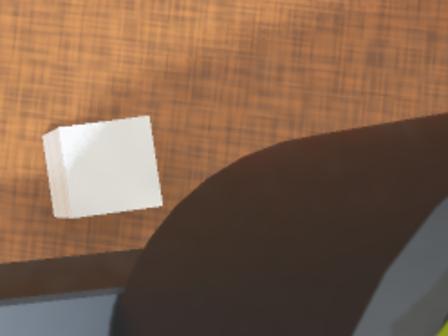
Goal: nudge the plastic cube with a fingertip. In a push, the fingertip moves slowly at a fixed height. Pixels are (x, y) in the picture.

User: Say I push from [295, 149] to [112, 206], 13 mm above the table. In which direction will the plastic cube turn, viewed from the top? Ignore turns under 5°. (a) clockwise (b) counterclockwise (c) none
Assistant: a

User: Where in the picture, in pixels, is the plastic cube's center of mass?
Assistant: [99, 168]
